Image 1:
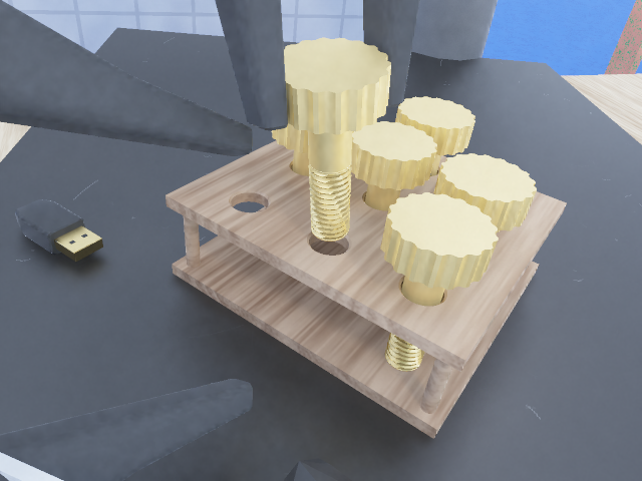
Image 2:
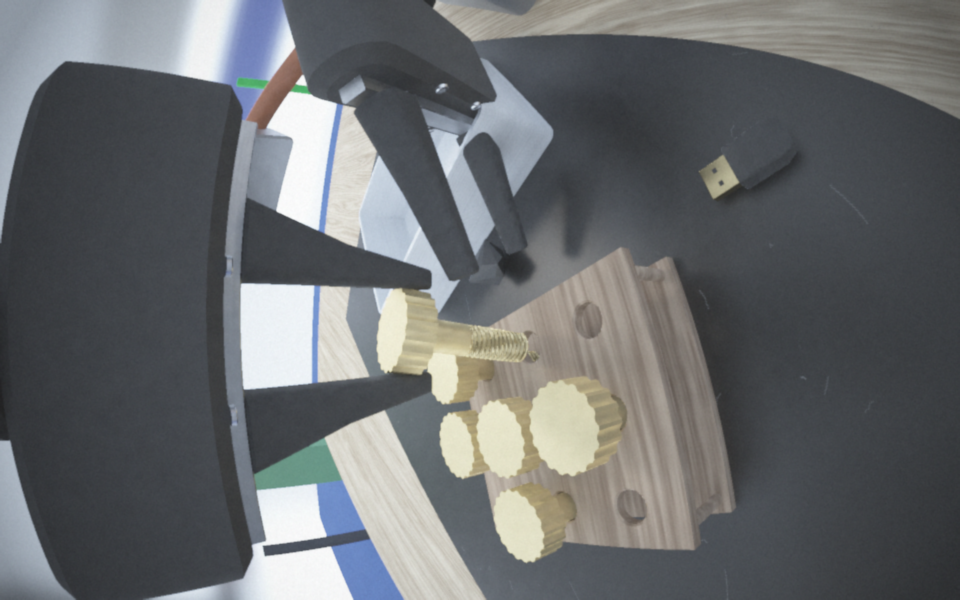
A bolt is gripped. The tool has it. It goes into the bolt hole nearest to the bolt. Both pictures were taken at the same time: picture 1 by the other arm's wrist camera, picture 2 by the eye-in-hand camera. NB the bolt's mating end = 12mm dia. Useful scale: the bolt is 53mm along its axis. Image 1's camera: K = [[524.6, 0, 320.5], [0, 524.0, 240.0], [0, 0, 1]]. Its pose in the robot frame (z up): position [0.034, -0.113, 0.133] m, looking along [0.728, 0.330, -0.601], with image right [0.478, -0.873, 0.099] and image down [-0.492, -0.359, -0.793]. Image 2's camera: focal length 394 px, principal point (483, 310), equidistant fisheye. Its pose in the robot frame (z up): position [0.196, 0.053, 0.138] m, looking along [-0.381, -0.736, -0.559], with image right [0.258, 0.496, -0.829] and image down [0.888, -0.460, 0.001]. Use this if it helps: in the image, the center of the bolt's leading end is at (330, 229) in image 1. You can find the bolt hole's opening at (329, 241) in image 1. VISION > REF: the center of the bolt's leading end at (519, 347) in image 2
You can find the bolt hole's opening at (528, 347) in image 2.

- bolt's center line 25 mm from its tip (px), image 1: (330, 162)
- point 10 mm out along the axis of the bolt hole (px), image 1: (332, 214)
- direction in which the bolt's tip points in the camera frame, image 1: [0.01, 0.72, 0.70]
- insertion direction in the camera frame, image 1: [-0.10, 0.79, 0.60]
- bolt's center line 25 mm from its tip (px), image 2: (465, 340)
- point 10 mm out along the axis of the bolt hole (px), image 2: (509, 349)
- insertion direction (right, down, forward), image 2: [0.83, 0.00, 0.56]
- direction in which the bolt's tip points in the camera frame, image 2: [0.84, 0.16, 0.52]
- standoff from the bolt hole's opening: 4.8 mm
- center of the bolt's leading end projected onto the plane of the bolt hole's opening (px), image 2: (528, 347)
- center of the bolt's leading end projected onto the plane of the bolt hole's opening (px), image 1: (328, 241)
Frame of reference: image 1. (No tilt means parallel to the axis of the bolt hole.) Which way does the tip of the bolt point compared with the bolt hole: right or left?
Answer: Right
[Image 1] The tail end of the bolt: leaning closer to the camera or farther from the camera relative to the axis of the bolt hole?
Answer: closer
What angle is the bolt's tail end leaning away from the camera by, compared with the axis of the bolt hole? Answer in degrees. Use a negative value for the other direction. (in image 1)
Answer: -8
